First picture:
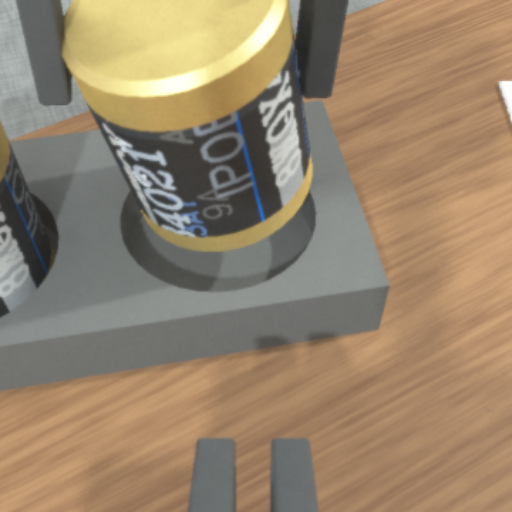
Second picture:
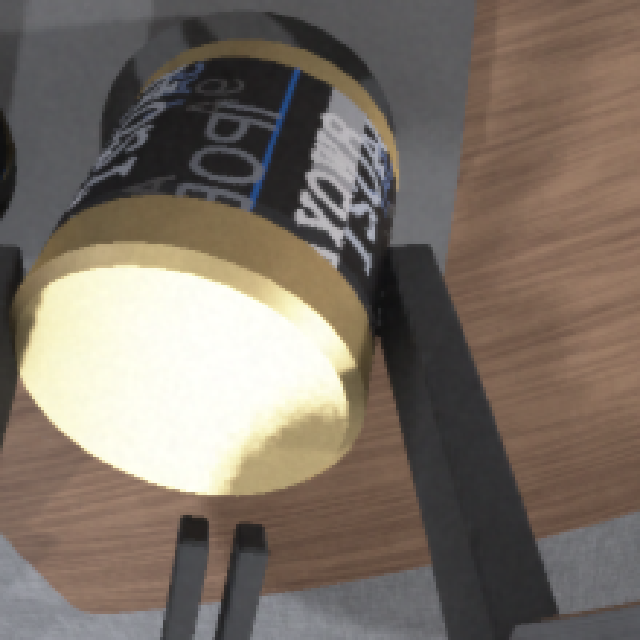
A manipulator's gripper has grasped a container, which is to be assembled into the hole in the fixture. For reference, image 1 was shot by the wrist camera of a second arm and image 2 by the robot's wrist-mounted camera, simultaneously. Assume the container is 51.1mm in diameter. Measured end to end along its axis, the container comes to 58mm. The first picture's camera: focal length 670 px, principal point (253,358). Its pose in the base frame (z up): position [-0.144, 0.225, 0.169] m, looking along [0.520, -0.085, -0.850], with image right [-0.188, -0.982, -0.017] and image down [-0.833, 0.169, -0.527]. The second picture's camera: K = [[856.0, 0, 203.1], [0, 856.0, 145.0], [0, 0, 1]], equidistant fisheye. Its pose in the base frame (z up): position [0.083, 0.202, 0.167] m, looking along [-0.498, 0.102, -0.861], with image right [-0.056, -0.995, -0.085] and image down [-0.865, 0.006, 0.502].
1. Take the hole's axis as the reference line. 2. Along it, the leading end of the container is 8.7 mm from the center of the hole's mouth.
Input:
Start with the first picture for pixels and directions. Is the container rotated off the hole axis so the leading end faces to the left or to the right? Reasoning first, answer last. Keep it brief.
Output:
Leading end at (225,183)
50 mm back along its center line: (178,34)
If it were straight, that would be at (213,18)
The difference has a component of 36.3 px to the left
At about 4.42 px/mm, that's 36.3 / 4.42 = 8.2 mm
Its back end leans asin(8.2 / 50) = 9° that way, so its leading end points to the right
Answer: right

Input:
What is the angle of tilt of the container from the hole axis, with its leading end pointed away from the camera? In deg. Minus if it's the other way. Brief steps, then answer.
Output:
If it were straight, the container would be seen about 47° from end-on
It's seen about 43° from end-on
Its back end leans 47 - 43 = 4° nearer to the camera, so its leading end points further from the camera
Answer: 4

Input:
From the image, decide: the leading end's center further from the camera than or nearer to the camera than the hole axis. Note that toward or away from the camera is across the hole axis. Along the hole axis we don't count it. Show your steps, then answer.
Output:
The first picture: leading end at (225,183), hole at (218,214)
The second picture: leading end at (261,157), hole at (246,149)
Let g be the gap along the axis, d the offset away from the first picture's camera, and s the offset to the right in the first picture
s ≈ 2.9 mm
In the first picture it looks 8.6 mm out along the axis: 0.7 g + 0.72 d - 0.01 s = 8.6
In the second picture it looks 1.2 mm out along the axis: 0.51 g - 0.86 d = 1.2
Solving: g = 8.5 mm, d = 3.7 mm
Answer: further
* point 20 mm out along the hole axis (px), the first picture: (213,162)
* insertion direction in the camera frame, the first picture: [0.02, 0.53, 0.85]
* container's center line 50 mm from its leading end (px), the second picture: (190,354)
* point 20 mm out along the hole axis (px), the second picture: (241,206)
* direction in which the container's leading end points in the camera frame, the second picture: [0.25, -0.55, 0.80]
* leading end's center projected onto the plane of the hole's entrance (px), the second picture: (262,134)
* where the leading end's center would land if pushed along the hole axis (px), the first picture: (226,204)

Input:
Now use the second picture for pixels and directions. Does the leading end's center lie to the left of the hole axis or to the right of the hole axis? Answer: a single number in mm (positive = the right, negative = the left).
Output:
2.9

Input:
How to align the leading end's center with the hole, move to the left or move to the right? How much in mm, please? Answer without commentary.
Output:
left, 2.9 mm

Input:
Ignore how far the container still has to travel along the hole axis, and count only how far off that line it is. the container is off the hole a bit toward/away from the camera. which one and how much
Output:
toward, 3.6 mm
